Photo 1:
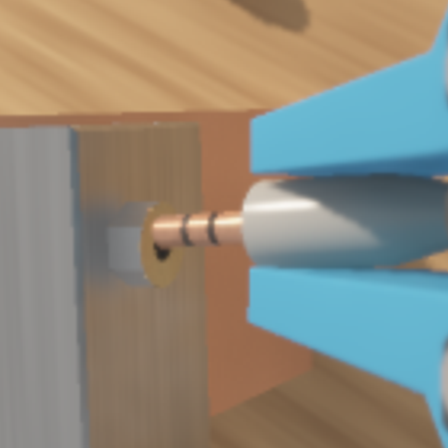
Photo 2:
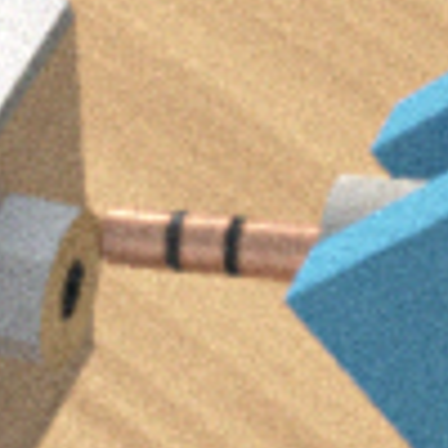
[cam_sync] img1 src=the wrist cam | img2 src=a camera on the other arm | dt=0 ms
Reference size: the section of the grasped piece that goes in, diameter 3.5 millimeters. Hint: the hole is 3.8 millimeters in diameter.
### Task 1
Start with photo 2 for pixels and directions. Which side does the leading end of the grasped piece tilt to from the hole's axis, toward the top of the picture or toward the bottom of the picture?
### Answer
down
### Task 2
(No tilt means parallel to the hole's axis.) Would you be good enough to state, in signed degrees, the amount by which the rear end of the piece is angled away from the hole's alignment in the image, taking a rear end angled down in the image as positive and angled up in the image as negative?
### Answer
-7°
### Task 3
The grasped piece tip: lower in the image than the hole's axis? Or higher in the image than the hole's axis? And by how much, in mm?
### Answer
higher, 4 mm
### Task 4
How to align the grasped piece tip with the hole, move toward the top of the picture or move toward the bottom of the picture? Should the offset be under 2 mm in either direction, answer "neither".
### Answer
down
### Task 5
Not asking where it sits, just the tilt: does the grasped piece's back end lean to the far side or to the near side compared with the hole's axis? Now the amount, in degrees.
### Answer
near side, 1°
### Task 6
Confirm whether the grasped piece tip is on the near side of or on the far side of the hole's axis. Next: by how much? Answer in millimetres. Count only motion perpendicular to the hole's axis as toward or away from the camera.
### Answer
near side, 1 mm
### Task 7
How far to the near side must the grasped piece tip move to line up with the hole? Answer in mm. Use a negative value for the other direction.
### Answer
-1
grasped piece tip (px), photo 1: (158, 232)
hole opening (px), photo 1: (162, 244)
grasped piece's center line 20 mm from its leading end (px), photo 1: (317, 223)
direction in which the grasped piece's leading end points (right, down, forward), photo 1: [-0.78, 0.05, 0.63]
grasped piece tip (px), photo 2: (104, 234)
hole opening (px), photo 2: (71, 289)
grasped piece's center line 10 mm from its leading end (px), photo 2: (269, 249)
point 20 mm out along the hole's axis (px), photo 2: (398, 366)
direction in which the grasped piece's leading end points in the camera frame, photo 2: [-0.96, -0.07, 0.26]
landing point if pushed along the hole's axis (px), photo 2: (80, 229)
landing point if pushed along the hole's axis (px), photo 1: (147, 232)
